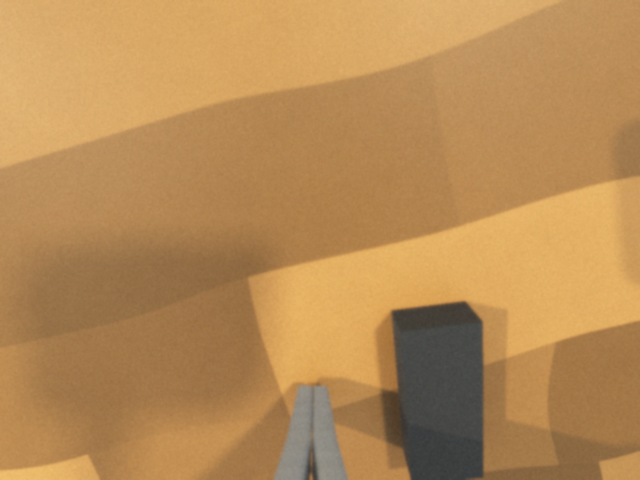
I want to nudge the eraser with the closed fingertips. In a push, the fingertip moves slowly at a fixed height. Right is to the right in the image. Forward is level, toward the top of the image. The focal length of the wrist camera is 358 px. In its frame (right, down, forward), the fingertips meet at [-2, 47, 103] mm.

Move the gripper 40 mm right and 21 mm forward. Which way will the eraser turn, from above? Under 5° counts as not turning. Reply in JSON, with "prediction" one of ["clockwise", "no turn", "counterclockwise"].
{"prediction": "clockwise"}
